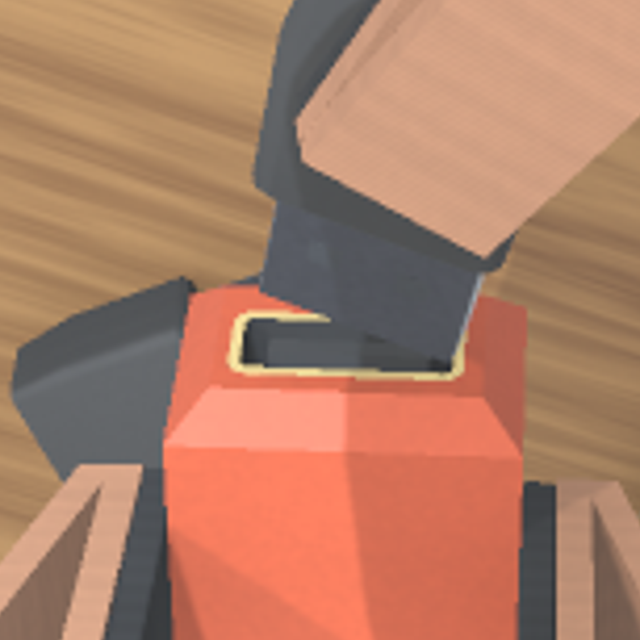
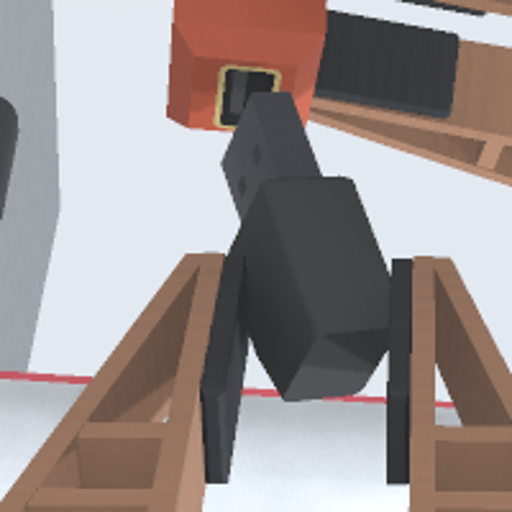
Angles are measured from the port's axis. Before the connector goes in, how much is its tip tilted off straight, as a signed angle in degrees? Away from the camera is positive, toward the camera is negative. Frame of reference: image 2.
+10°

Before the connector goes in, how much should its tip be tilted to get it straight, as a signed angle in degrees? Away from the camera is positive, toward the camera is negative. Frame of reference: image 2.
-10°

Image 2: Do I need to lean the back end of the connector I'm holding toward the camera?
No.

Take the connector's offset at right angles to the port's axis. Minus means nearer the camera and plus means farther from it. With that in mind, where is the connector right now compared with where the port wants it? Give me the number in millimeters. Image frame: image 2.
-1 mm

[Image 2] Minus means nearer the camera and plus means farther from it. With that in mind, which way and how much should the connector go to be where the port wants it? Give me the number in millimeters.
+1 mm

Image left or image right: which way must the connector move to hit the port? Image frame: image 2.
Image left

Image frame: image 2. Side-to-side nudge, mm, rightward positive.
-1 mm

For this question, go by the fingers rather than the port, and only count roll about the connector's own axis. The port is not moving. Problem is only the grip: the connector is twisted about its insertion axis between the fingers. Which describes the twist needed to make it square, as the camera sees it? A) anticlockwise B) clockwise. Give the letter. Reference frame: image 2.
A

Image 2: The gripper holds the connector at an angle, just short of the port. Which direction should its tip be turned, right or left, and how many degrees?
Right, 19 degrees

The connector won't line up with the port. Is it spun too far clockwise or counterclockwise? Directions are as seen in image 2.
It's spun 14° too far clockwise.

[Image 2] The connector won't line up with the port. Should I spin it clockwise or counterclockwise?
Spin it 14° counterclockwise.

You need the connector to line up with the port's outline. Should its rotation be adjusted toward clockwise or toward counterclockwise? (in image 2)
It should be adjusted toward counterclockwise.
